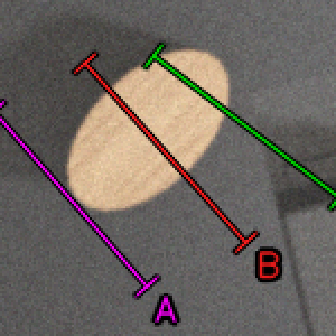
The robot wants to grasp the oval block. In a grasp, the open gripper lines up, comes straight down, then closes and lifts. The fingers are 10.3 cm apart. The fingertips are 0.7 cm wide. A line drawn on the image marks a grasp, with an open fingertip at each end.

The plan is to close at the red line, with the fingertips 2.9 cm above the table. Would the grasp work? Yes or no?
Yes
